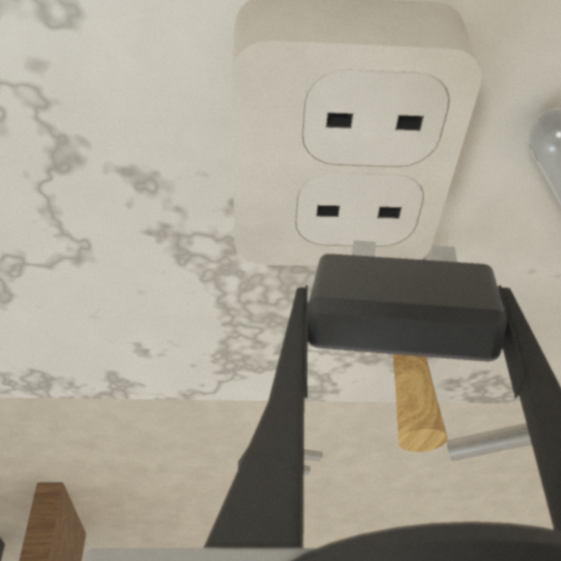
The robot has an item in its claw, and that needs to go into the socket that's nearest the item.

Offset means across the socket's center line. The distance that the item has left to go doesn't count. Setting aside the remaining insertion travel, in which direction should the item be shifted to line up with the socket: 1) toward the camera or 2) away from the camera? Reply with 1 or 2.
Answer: 1
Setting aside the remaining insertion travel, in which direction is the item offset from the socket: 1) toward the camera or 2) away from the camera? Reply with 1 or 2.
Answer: 2
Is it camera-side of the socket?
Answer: No.
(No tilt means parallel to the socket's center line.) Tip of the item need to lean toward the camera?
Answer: Yes
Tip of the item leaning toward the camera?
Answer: No
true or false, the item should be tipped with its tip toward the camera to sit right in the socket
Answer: true
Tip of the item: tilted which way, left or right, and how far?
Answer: 4° to the right
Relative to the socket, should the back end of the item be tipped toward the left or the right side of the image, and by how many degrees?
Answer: Toward the right side, 4 degrees
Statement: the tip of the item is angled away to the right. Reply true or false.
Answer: true
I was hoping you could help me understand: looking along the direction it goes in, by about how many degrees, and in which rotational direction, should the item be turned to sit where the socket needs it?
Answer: 4° clockwise
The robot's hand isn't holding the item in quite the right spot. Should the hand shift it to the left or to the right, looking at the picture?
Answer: It should shift it to the left.
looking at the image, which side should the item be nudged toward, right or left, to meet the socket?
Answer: left
